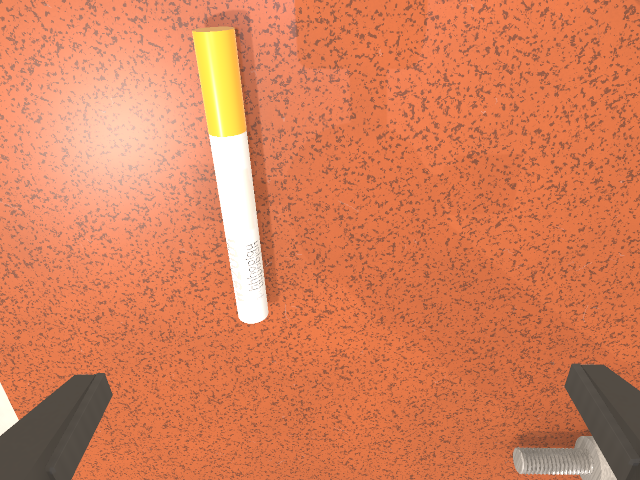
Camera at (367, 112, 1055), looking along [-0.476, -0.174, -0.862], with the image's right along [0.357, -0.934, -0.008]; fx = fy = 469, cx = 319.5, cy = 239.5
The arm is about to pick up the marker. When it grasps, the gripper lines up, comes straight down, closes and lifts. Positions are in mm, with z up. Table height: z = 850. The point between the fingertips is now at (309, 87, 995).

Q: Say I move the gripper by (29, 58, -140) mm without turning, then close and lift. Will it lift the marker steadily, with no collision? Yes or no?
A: No
